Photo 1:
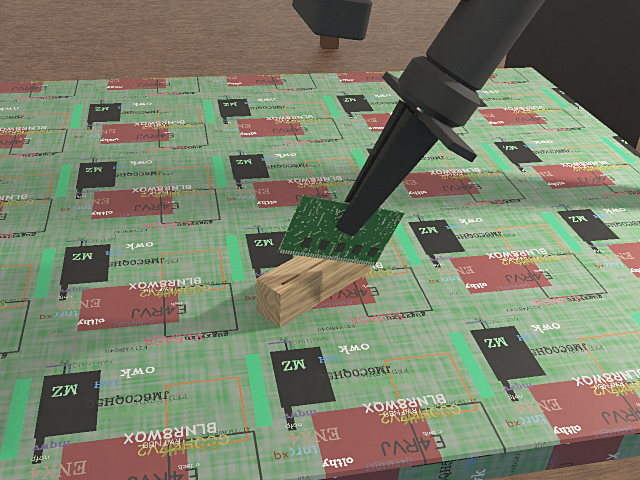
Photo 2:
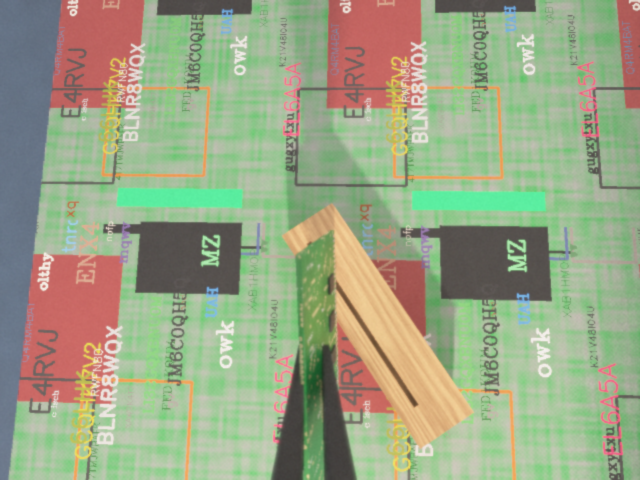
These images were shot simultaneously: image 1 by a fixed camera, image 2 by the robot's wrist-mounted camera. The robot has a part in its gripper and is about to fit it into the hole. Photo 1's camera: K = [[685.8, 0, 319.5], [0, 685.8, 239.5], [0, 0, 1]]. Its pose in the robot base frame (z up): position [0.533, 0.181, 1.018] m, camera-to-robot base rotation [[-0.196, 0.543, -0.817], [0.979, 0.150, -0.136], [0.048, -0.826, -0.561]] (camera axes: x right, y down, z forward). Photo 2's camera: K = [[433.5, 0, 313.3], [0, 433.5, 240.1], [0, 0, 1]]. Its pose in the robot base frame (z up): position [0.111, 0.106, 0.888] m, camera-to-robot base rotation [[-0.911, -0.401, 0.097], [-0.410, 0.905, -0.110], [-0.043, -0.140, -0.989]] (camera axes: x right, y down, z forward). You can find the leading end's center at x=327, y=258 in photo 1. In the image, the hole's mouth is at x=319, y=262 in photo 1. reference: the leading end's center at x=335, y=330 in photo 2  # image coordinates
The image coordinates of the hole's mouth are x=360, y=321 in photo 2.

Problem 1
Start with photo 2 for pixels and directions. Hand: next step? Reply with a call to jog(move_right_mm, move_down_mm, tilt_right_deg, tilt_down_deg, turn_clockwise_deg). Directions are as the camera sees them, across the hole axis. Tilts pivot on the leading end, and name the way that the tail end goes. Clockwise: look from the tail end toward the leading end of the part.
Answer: jog(11.1, -2.9, 9, -16, -33)
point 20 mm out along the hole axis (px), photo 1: x=321, y=242
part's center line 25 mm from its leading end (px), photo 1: x=339, y=235
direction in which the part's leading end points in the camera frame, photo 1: [-0.35, 0.72, 0.60]
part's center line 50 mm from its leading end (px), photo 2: x=308, y=388
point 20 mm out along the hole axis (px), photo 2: x=364, y=324
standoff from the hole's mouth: 11.5 mm
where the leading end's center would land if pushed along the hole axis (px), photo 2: x=335, y=328
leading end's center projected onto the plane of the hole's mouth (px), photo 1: x=326, y=270
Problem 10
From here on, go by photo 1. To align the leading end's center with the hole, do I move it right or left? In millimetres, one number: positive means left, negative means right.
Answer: 5.7
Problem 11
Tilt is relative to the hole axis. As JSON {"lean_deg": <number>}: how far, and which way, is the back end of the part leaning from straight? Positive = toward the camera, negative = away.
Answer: {"lean_deg": 5}
